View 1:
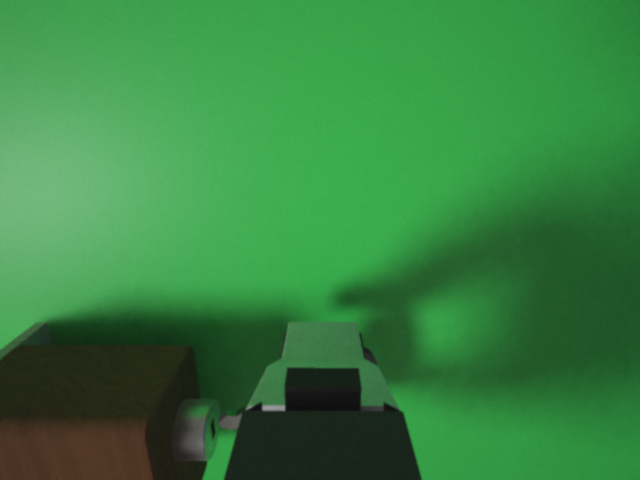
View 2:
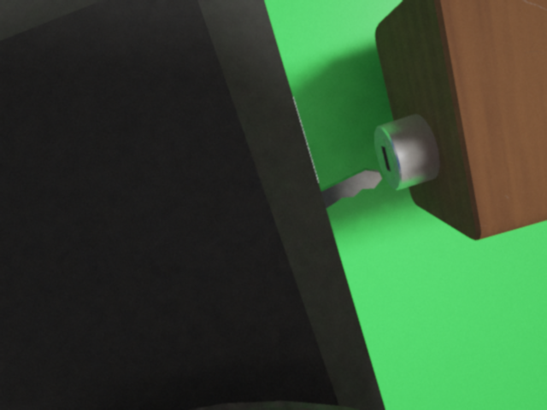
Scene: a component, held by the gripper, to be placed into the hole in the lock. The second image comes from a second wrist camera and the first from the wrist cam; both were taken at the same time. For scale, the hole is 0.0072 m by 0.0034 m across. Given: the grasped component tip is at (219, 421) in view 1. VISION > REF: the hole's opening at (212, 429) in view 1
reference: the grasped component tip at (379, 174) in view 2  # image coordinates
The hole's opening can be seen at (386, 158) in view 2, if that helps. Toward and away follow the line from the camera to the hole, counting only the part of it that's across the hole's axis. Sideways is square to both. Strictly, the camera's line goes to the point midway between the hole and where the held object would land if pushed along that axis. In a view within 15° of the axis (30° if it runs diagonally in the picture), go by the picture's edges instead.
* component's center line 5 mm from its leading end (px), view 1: (234, 417)
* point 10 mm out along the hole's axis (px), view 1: (242, 429)
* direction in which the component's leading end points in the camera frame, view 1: [-0.97, 0.24, -0.10]
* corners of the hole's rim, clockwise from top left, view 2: (381, 145), (385, 146), (391, 171), (387, 170)
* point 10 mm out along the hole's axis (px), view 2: (351, 169)
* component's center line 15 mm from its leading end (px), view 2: (331, 196)
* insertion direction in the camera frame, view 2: [0.95, -0.30, -0.09]
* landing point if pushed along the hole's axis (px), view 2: (389, 171)
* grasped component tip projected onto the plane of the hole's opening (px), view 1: (211, 421)
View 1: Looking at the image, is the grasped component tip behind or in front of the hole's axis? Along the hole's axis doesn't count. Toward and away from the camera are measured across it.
in front
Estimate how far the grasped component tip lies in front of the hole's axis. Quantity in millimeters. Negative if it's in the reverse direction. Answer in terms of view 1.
2.9
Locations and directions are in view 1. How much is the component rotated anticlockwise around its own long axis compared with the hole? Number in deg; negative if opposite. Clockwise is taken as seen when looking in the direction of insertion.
-2
